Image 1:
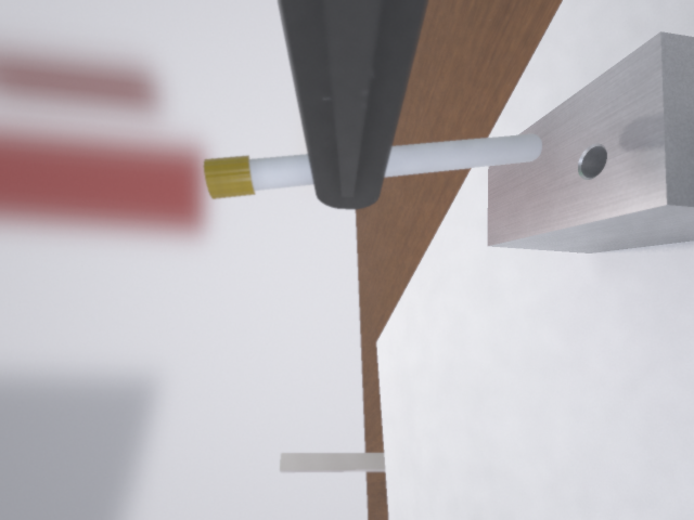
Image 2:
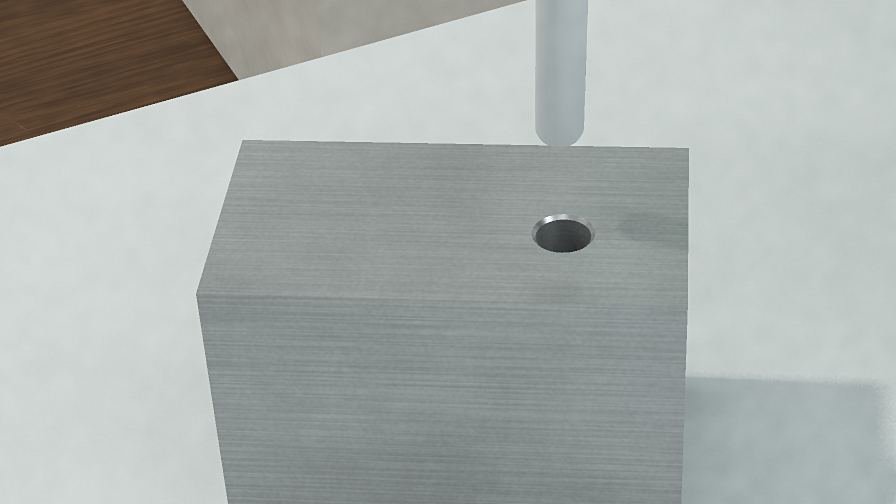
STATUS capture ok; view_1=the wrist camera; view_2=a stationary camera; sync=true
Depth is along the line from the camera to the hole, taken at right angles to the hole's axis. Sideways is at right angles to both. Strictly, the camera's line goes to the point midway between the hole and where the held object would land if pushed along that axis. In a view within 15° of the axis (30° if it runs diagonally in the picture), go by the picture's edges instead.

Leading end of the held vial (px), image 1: [533, 147]
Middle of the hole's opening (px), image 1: [591, 161]
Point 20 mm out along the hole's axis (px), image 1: [530, 155]
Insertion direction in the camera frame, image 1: [0.99, 0.06, 0.11]
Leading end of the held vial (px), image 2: [559, 131]
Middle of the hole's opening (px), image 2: [563, 233]
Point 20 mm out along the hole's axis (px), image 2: [562, 135]
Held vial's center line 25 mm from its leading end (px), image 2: [561, 19]
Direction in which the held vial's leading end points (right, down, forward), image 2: [0.02, 0.65, 0.76]
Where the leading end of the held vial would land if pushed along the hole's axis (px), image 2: [560, 222]
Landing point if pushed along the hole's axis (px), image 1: [590, 153]
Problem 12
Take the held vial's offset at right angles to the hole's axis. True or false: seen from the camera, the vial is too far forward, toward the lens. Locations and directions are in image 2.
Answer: False
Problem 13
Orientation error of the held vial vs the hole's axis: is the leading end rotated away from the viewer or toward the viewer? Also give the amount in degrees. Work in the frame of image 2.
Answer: Away, 12°
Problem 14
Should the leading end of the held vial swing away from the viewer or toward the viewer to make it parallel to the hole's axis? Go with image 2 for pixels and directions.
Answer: Toward
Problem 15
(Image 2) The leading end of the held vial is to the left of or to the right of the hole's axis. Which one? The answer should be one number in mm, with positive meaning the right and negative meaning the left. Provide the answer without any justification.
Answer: -0.4
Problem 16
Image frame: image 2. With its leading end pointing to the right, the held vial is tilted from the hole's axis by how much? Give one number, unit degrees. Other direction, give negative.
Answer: -1
